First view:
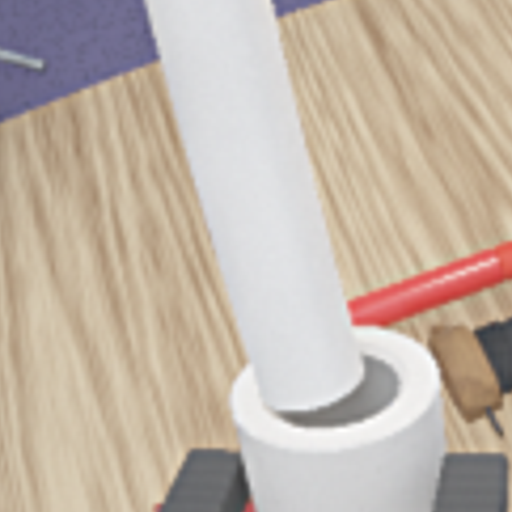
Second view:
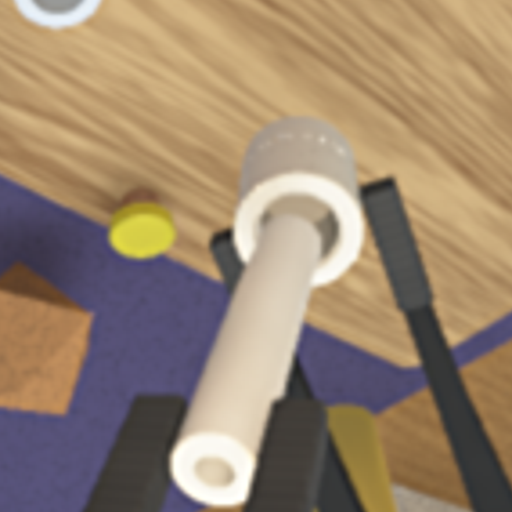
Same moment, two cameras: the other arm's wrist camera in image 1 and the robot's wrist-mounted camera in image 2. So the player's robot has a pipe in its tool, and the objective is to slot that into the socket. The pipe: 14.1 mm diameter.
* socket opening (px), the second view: (298, 233)
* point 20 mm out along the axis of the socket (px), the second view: (298, 279)
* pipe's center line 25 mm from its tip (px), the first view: (261, 207)
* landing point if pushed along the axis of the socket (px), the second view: (289, 241)
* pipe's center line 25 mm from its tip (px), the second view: (269, 302)
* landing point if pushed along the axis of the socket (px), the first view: (313, 388)
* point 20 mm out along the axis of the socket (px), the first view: (312, 250)
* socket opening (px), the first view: (333, 382)
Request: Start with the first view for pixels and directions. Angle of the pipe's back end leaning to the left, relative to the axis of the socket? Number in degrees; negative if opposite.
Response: 6
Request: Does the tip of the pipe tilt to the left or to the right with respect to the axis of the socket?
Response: right
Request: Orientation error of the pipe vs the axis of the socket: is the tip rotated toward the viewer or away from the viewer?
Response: toward
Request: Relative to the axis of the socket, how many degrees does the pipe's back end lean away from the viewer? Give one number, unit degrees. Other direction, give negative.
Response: 6
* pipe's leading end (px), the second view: (289, 244)
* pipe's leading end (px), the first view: (312, 381)
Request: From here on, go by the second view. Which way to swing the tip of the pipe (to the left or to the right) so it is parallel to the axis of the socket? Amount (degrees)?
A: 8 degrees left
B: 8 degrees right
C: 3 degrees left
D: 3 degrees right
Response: A
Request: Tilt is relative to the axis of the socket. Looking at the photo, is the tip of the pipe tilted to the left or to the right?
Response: To the right.
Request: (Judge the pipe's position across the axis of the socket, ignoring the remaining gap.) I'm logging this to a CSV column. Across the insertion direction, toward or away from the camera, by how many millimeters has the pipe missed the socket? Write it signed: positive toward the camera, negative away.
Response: -2
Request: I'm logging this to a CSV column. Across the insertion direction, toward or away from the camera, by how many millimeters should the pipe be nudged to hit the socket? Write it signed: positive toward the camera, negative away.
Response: 2
